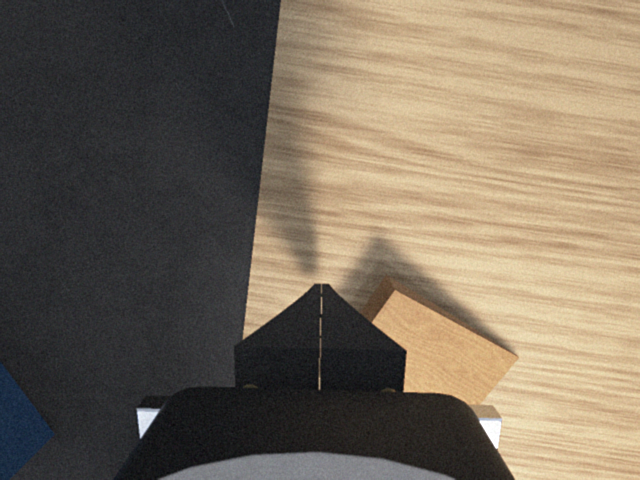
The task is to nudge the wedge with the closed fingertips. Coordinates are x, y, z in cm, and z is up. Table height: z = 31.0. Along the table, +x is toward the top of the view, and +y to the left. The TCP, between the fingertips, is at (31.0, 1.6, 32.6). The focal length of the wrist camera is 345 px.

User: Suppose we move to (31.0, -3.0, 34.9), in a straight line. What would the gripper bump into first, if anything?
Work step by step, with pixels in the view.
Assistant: Path of the gripper's tip: (321, 300) to (427, 322)
Height above the table: 1.6 cm to 3.9 cm
Nothing is in the way.
Answer: Nothing

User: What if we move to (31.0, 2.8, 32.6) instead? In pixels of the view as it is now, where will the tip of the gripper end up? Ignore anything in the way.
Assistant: (296, 299)
